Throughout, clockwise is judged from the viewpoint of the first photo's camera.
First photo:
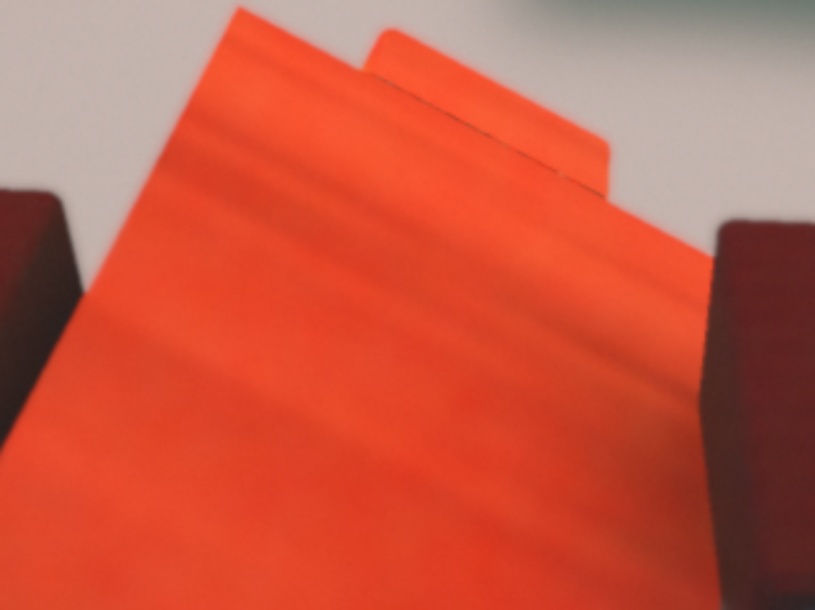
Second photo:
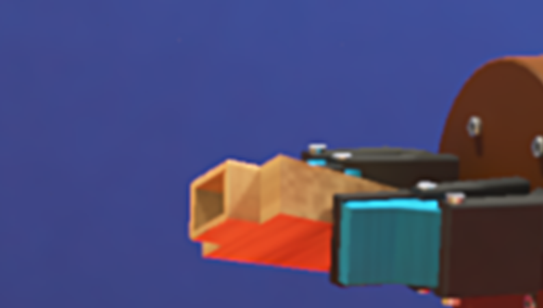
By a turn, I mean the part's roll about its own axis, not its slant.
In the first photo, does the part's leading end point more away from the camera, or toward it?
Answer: away

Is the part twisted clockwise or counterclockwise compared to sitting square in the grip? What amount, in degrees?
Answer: clockwise, 27.6 degrees
